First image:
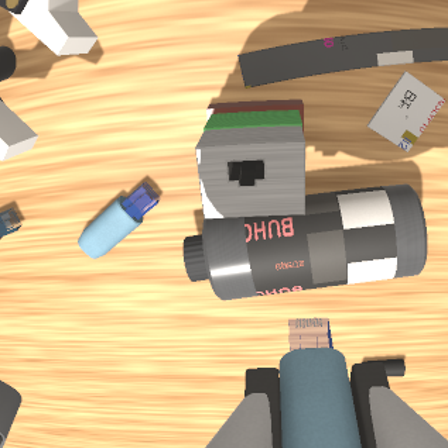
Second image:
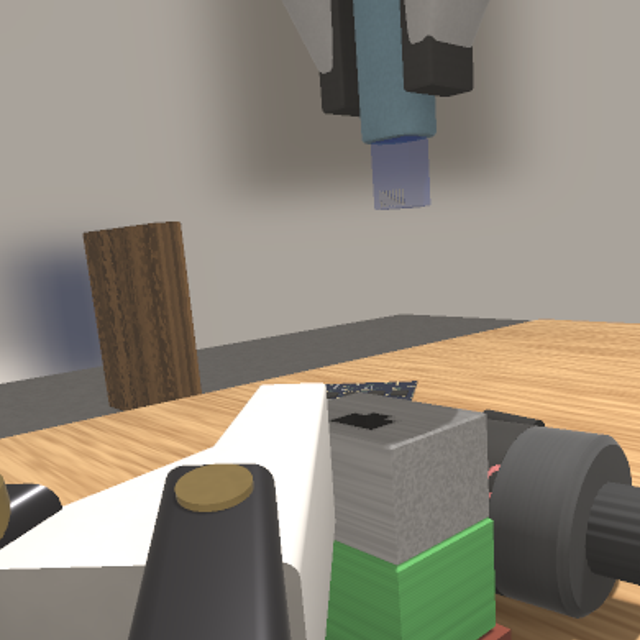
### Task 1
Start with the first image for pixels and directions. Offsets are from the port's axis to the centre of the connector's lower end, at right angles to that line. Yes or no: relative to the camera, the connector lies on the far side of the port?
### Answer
Yes
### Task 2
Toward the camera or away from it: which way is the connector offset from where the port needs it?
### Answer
Away
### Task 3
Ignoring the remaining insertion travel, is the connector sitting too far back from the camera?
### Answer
Yes.
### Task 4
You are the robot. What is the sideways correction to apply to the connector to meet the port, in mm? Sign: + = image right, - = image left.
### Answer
-18 mm
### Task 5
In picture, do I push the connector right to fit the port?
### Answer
No
